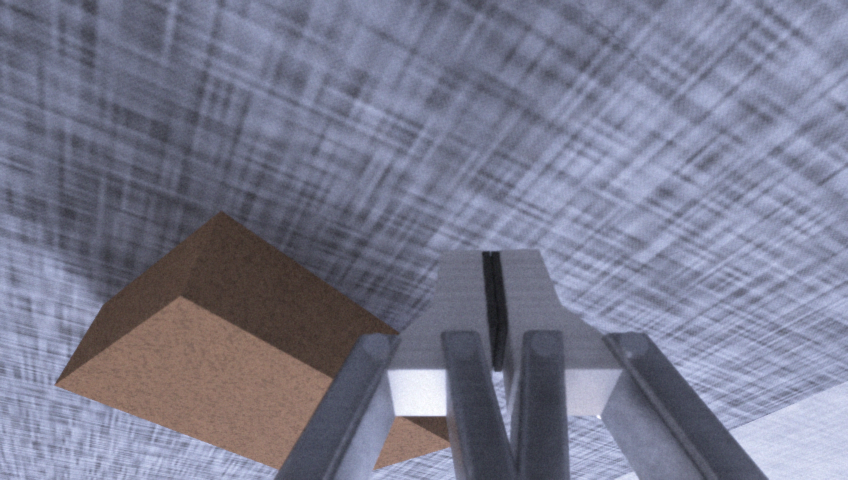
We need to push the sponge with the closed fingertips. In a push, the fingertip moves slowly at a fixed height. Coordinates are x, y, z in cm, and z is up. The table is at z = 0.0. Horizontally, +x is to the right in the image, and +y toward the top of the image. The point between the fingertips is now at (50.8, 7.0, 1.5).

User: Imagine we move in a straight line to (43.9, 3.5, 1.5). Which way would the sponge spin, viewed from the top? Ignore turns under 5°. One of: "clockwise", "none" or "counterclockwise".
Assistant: counterclockwise
